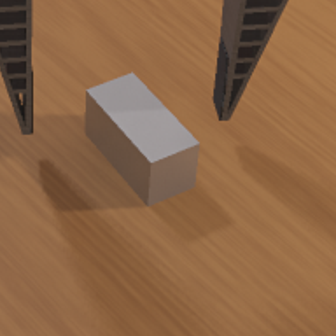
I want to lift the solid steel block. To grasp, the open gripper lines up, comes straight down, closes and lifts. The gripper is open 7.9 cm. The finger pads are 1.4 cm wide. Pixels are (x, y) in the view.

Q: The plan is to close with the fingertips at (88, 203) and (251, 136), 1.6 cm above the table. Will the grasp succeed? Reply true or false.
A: true
